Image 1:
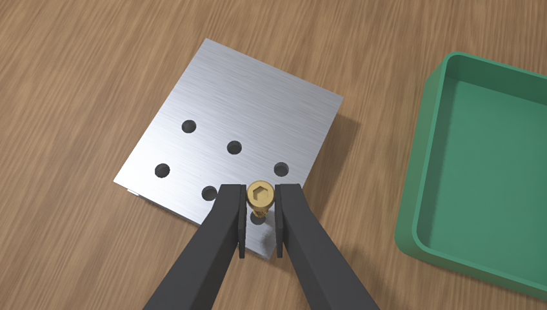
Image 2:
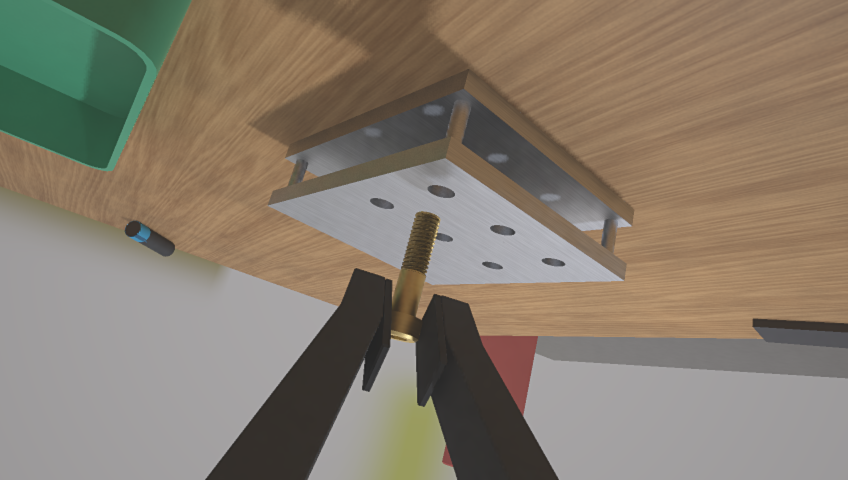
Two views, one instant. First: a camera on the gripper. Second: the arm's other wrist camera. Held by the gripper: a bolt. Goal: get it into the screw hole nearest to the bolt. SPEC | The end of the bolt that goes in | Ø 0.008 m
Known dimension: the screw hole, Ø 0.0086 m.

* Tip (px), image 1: [260, 210]
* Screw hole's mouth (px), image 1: [258, 217]
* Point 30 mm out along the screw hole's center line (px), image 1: [257, 206]
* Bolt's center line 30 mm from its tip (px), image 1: [260, 197]
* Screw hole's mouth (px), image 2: [441, 191]
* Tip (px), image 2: [428, 216]
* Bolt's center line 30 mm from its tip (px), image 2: [402, 312]
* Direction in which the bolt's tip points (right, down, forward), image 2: [0.24, -0.92, 0.31]
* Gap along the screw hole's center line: 8.0 mm
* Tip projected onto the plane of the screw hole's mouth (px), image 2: [434, 192]
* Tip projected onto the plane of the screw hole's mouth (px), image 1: [260, 212]
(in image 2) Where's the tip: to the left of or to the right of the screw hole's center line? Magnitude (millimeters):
Left, 1.8 mm
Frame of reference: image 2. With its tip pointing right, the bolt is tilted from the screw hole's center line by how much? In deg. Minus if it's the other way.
0
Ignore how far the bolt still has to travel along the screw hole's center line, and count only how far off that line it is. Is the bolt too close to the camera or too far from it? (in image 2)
Too far
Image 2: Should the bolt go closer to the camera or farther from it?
Closer
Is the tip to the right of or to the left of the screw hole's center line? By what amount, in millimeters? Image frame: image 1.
Right, 1.4 mm
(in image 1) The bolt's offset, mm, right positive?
1.4 mm
